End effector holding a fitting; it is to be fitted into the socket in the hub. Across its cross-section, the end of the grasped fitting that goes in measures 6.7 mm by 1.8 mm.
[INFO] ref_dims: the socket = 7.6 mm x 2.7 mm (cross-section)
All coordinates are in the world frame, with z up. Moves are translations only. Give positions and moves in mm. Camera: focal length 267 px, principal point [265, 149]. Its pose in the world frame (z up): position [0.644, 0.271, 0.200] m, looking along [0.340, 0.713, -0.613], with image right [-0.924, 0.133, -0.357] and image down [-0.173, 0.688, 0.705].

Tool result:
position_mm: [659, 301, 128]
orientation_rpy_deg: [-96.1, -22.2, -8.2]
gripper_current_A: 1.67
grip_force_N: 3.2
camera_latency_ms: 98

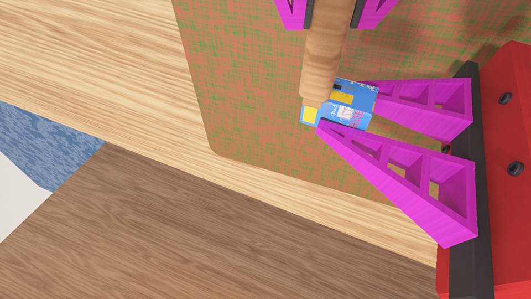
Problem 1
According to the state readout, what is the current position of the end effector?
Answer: [659, 301, 128]
